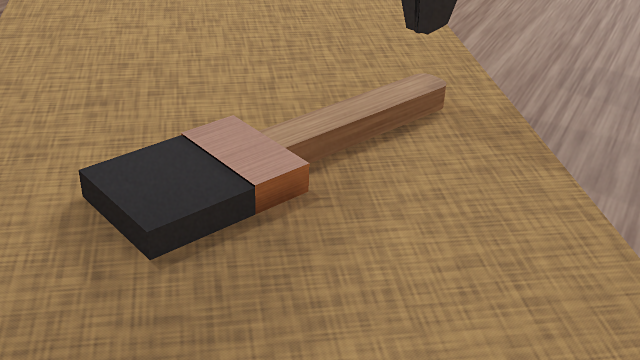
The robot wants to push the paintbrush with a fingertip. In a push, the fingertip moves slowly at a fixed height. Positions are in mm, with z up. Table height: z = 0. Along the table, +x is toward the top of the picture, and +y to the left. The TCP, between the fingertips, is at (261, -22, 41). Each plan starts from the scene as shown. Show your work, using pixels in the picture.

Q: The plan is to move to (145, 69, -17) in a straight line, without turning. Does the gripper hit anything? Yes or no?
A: Path of the gripper's tip: (426, 28) to (195, 290)
Height above the table: 41 mm to -17 mm
After 85 mm, a finger hits the paintbrush at (289, 151).
Answer: Yes

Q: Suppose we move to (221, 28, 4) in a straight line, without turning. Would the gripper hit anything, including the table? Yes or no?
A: Path of the gripper's tip: (426, 28) to (311, 139)
Height above the table: 41 mm to 4 mm
After 59 mm, a finger hits the paintbrush at (321, 122).
Answer: Yes

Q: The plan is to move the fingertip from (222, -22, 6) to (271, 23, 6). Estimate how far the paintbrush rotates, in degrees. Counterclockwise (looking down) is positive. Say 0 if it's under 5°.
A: Center of mass: (263, 154)
Path: (428, 139) to (322, 87)
Looking along the push, its line passes 63 mm right of the center of mass.
Pushing on the right turns it counterclockwise.
Answer: 29
